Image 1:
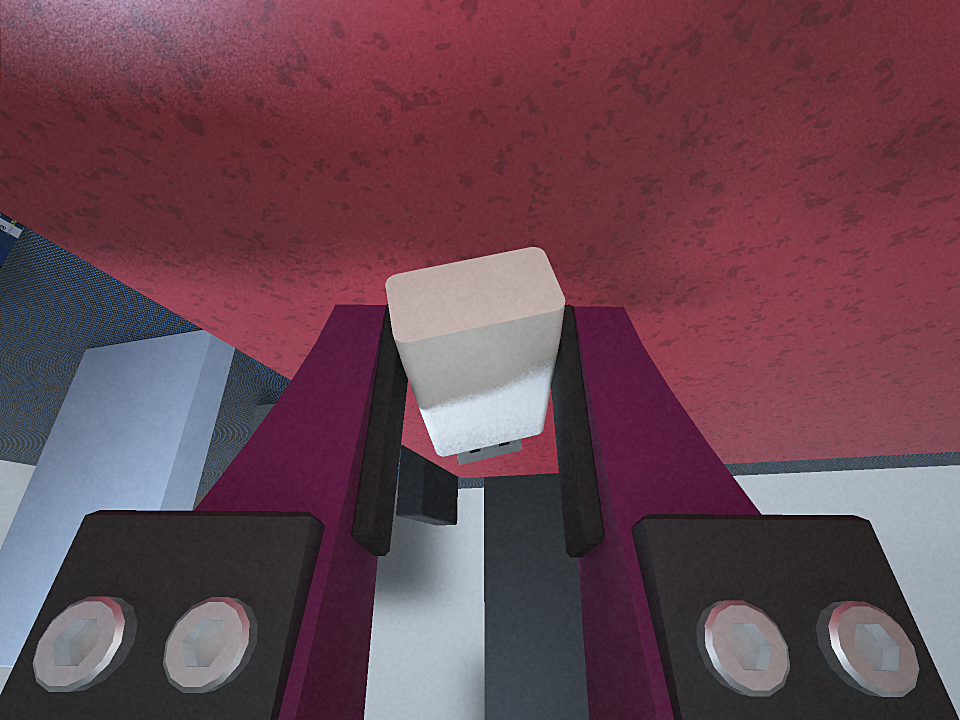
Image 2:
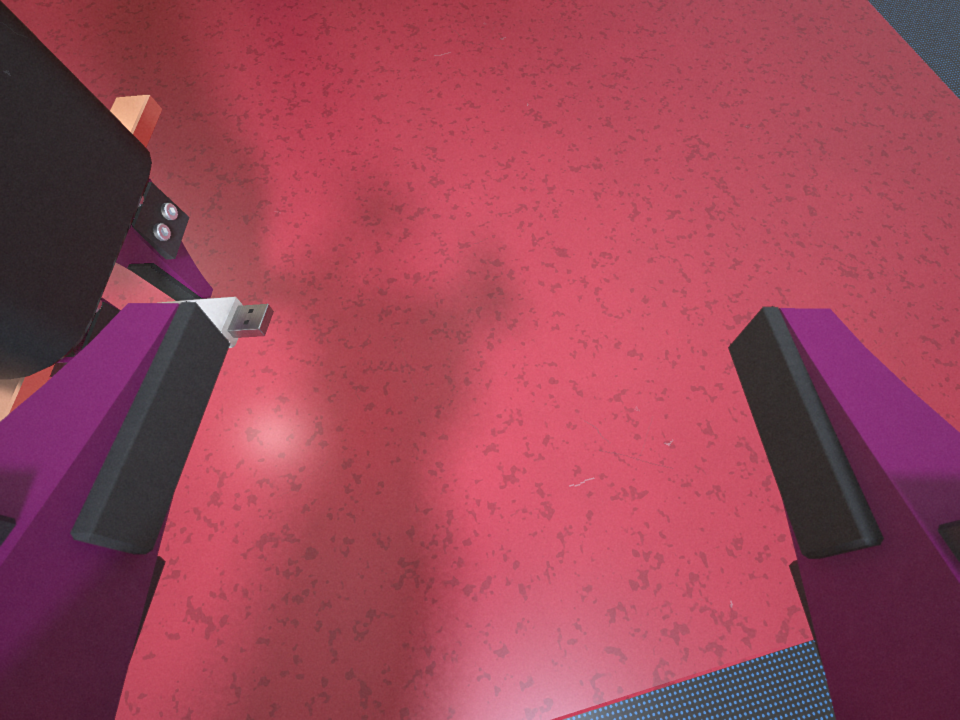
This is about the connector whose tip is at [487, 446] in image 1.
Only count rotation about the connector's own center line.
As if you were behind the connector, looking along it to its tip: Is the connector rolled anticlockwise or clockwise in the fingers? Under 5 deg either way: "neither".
Anticlockwise
